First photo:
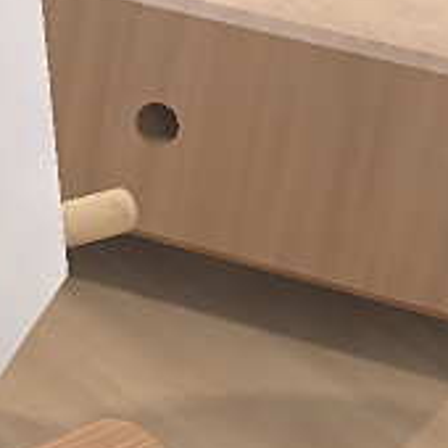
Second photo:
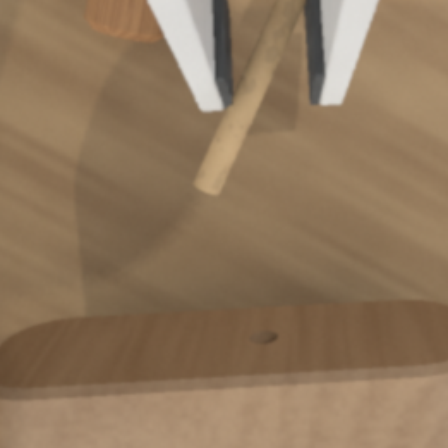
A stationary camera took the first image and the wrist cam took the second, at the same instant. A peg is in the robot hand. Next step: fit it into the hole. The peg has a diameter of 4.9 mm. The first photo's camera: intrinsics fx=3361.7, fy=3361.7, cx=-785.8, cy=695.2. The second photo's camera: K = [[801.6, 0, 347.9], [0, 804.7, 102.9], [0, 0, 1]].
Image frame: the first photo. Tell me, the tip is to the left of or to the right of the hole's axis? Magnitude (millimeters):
Right, 8.6 mm
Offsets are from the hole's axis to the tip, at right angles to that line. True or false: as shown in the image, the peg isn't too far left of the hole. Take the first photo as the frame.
True
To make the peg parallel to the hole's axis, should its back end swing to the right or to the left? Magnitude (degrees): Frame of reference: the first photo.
Right, 27 degrees
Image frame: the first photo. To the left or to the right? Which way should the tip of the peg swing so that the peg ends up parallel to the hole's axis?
Left
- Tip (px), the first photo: [122, 210]
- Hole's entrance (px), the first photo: [157, 124]
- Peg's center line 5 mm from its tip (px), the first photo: [85, 219]
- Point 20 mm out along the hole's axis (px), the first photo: [84, 177]
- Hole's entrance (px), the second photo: [263, 337]
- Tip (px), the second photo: [206, 188]
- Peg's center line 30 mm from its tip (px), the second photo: [276, 34]
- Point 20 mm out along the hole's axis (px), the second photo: [257, 234]
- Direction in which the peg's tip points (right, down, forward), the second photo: [-0.42, 0.90, 0.09]
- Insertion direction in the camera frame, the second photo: [0.04, 0.98, 0.17]
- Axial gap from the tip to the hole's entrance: 29.4 mm
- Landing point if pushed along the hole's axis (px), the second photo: [216, 343]
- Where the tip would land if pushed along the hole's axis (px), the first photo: [228, 129]
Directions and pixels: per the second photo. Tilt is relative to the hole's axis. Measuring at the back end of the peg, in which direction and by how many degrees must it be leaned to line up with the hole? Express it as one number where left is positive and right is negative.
+27°
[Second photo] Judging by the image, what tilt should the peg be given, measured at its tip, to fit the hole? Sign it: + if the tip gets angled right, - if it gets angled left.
27°
